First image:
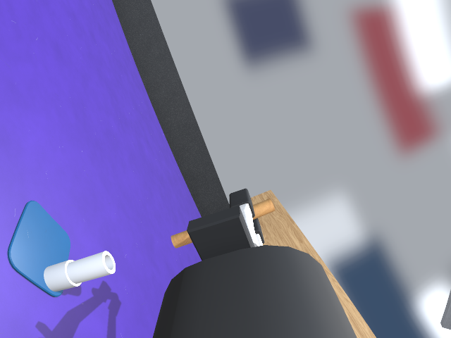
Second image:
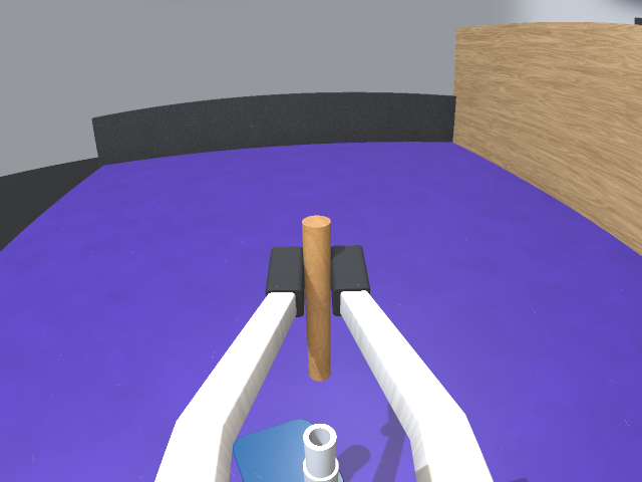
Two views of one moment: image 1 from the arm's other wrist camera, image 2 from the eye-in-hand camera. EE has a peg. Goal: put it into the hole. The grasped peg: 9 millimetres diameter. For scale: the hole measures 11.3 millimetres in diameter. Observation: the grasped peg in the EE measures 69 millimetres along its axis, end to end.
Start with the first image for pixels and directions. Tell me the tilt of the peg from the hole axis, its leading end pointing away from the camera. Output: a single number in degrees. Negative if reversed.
0
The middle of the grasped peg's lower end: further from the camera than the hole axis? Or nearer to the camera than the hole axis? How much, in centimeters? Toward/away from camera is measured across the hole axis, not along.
further, 0.04 cm
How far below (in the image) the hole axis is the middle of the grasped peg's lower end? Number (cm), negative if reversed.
0.07
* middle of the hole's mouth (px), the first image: [109, 262]
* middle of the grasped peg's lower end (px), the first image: [173, 242]
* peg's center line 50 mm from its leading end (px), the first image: [245, 215]
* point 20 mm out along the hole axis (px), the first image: [132, 254]
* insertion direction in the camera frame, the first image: [-0.93, 0.36, -0.03]
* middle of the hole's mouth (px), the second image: [319, 436]
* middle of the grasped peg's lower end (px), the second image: [319, 373]
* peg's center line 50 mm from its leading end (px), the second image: [317, 272]
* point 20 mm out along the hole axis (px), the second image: [319, 415]
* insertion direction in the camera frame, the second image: [0.01, 0.88, 0.47]
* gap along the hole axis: 5.14 cm
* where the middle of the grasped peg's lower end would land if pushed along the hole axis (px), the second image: [321, 436]
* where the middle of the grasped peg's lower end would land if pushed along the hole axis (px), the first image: [109, 263]
